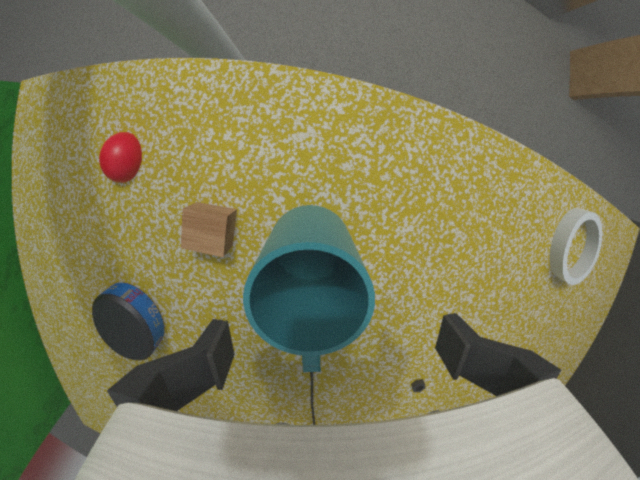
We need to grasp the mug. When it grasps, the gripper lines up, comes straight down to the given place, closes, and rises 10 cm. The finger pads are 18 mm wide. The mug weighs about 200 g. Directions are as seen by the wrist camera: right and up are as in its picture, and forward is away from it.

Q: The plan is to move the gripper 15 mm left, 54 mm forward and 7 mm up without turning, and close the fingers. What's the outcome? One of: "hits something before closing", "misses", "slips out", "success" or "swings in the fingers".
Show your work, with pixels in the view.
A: Open fingertips: [235, 295] and [379, 294]
Their height above the table: 77 mm
Way in: clear.
The fingers overlap it by 22 mm from their tips.
Width at the pads: 66 mm
Once gripped, the pads press on it head-on.
Weight: about 200 g
Center of mass: [309, 273], 2 mm horizontally from the middle of where it's gripped
The pads can hold that.
Answer: success

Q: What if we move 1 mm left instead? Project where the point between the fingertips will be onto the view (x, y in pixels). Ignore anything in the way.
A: [335, 339]

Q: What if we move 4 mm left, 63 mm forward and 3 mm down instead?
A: [325, 308]
